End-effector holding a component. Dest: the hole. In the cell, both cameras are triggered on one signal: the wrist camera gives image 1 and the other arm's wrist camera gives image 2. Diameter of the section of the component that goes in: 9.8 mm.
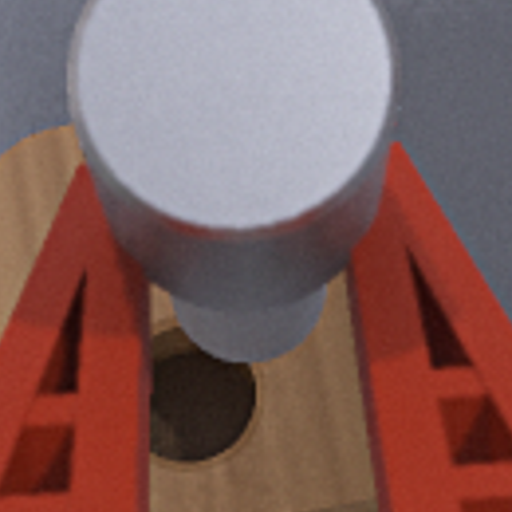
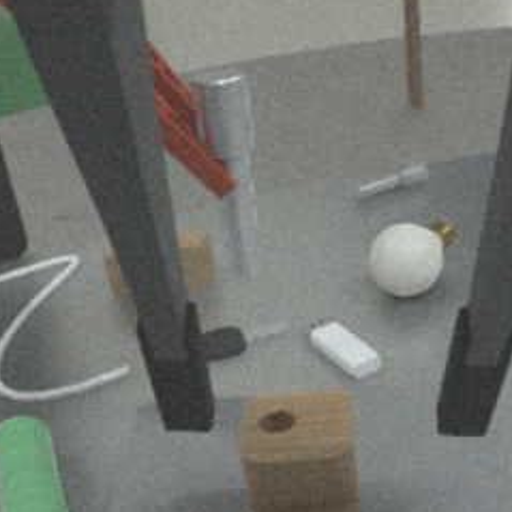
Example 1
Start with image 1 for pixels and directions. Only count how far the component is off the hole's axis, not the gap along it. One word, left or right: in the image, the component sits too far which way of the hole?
right
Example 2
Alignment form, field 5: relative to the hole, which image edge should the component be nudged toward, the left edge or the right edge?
Left edge
